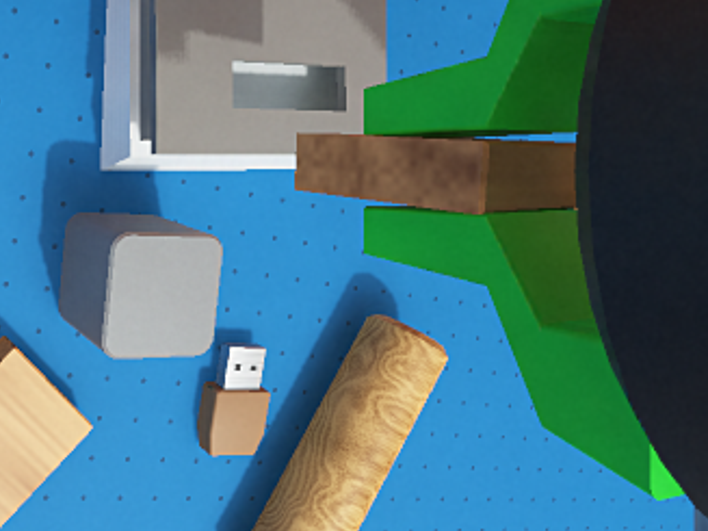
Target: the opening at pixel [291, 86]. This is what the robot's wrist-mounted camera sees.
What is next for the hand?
Tilt the gripped workpiece's rear end 5° toward the top of the picture and 7° to the near side, pivoting on its leading end. Move the gripped workpiece 16.5 mm toward the top of the picture and 18.5 mm to the far side. Then guide it straight in.

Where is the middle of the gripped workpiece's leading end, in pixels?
(356, 161)

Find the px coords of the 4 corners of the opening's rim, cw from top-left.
(232, 59), (345, 65), (345, 111), (232, 108)

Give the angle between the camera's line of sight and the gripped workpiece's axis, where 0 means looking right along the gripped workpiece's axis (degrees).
50°

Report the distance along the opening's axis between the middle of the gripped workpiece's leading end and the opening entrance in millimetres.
39.3 mm

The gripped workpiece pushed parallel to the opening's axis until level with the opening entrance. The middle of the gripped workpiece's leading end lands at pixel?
(231, 163)

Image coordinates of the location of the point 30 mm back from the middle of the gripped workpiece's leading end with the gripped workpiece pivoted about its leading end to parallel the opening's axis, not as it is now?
(512, 158)

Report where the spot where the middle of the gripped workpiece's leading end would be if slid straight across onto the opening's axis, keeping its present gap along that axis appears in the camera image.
(427, 63)
